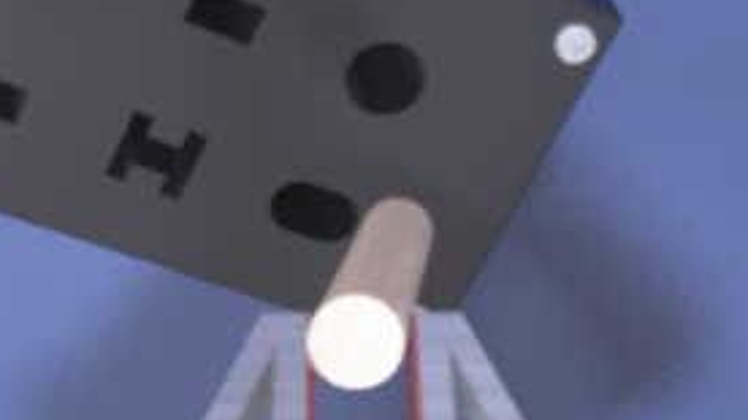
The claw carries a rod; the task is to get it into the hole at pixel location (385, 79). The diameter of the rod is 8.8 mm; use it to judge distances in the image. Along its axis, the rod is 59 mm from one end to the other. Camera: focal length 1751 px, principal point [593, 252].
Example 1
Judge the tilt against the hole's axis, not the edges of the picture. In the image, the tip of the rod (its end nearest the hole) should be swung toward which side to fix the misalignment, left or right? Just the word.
left
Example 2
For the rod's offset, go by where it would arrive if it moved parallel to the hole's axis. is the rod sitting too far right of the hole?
no
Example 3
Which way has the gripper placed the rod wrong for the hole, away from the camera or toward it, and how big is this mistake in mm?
Away from the camera, 7.7 mm.
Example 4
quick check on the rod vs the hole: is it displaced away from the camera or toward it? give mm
away from the camera, 7.7 mm
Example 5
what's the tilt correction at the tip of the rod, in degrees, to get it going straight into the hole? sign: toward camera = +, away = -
+23°
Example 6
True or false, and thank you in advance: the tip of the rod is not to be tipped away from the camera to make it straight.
True
